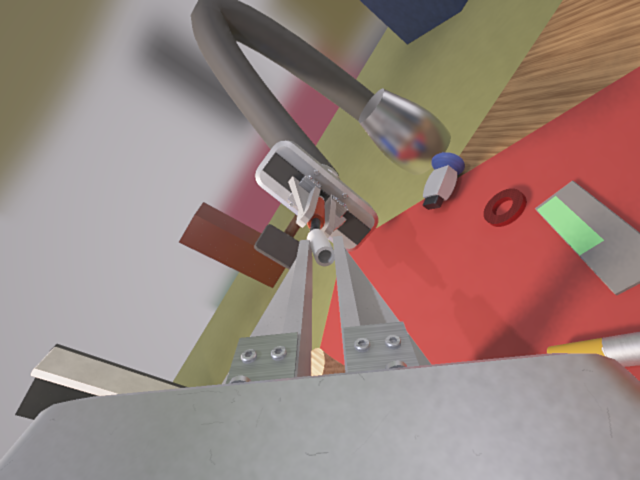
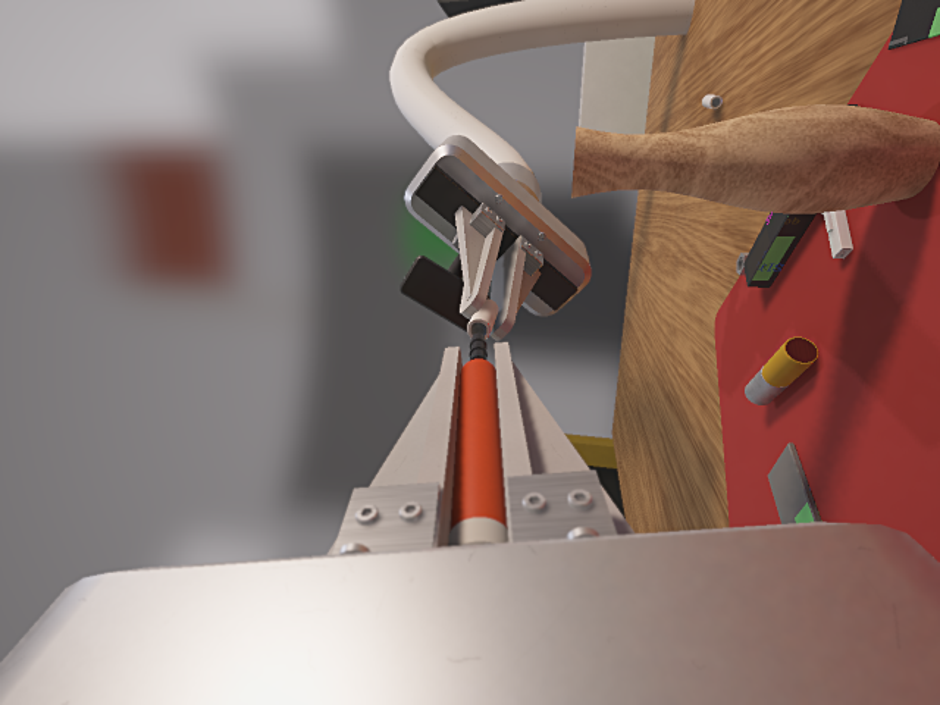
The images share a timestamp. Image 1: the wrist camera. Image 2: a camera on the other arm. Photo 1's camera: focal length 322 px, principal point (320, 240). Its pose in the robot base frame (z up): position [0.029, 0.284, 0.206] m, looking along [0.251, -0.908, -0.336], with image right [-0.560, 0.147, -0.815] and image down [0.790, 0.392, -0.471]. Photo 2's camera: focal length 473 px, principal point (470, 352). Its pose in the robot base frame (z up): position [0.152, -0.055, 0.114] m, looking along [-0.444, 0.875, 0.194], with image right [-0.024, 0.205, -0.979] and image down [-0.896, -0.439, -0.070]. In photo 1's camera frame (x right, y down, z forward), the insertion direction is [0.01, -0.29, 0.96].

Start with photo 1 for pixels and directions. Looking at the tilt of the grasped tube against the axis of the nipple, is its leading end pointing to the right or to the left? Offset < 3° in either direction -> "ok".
Left

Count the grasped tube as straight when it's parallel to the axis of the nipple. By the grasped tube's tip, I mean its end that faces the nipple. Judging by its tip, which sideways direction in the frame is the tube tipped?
Left

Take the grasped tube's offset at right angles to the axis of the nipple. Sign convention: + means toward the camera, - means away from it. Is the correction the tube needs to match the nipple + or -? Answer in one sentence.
The correction is -.
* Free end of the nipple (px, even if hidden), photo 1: (314, 233)
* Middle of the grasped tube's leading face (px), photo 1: (316, 237)
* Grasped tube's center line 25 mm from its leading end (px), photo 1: (323, 253)
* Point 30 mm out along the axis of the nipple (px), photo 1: (313, 250)
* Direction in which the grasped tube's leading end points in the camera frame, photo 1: [-0.15, -0.32, 0.94]
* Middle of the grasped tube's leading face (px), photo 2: (478, 330)
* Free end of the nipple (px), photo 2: (478, 339)
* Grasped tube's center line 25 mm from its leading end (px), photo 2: (486, 312)
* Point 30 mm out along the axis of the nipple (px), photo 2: (478, 310)
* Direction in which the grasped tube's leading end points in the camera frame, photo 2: [-0.17, 0.38, -0.91]
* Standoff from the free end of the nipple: 13.4 mm
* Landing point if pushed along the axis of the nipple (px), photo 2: (478, 344)
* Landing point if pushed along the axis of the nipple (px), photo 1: (317, 231)

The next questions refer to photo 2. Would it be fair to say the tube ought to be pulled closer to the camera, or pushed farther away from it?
pulled

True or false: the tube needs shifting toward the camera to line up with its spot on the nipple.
True
